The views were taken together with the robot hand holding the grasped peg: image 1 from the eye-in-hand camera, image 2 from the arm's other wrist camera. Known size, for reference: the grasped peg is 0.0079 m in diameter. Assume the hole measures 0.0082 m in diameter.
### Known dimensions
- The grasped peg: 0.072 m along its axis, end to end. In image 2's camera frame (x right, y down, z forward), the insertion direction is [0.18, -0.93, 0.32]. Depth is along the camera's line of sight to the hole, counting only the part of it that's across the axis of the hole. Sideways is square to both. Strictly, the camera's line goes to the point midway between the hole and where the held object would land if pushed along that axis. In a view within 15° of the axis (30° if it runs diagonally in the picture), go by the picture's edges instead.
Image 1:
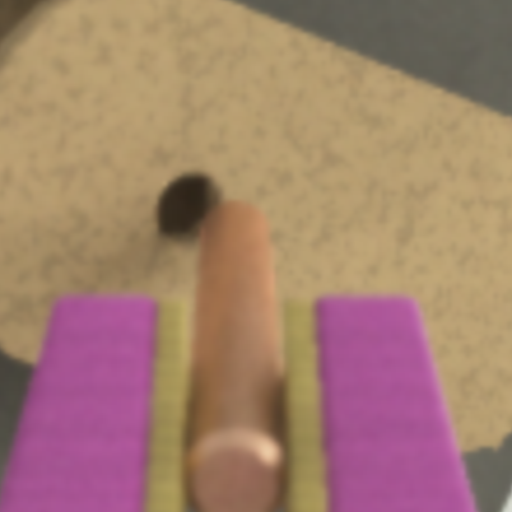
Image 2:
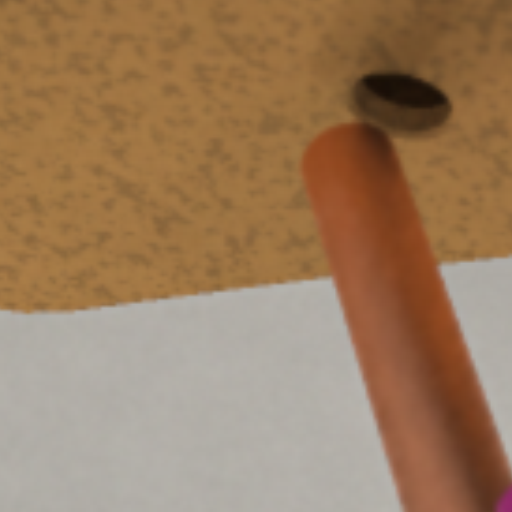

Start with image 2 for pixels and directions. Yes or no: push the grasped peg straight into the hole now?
No. Tilt the grasped peg's back end 19 degrees to the left and 25 degrees away from the viewer, pivoting on its tip. Shift the grasped peg 3.2 mm to the right and 2.2 mm toward the viewer. Then push it straight in.
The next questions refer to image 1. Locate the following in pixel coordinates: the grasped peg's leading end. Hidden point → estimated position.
x=235, y=232
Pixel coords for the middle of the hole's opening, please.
x=189, y=210
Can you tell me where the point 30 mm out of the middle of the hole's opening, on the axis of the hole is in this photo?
x=337, y=302
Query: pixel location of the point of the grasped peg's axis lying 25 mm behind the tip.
x=235, y=296
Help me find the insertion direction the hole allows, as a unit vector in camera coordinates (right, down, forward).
[-0.51, -0.41, 0.75]
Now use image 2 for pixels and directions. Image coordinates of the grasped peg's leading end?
x=346, y=155
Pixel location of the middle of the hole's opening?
x=400, y=106
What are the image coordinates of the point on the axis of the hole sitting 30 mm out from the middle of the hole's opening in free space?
x=317, y=429
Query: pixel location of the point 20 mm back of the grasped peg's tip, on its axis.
x=397, y=308
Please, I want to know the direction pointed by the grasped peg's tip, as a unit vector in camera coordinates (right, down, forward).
[-0.25, -0.76, 0.60]
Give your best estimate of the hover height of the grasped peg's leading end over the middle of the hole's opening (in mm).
4.5 mm
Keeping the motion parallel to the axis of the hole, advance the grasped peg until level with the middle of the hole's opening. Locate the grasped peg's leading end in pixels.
x=358, y=111
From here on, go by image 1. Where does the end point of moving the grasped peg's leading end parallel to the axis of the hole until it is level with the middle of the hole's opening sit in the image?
x=215, y=220
